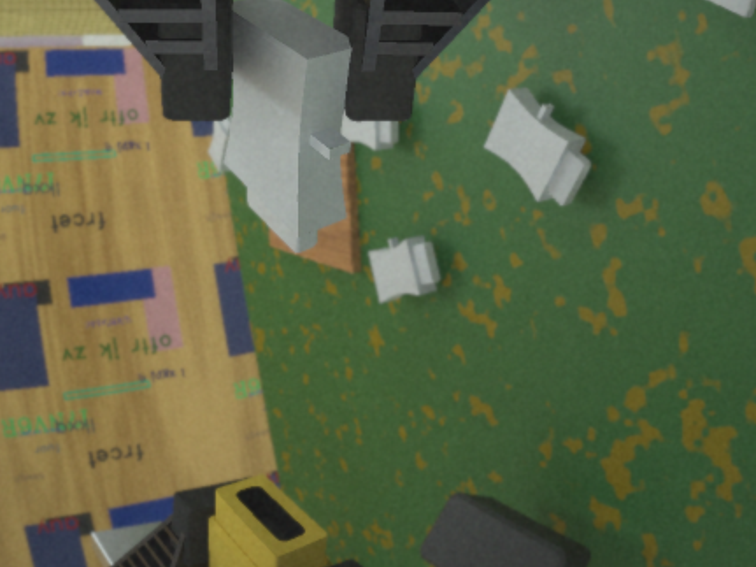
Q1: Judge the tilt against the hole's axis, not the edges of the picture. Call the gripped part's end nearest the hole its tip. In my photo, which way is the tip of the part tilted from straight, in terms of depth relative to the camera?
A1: Away from the camera
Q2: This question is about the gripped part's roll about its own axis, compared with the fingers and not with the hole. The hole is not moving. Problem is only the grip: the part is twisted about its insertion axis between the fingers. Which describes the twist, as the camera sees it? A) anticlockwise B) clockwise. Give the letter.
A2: A
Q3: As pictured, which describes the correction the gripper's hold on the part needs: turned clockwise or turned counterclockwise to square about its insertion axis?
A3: It needs to be turned clockwise.
